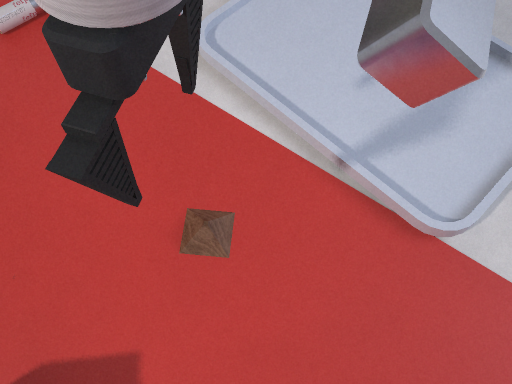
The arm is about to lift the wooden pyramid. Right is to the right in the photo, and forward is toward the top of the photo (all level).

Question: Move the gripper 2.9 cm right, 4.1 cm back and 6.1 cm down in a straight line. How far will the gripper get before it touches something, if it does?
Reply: All the way
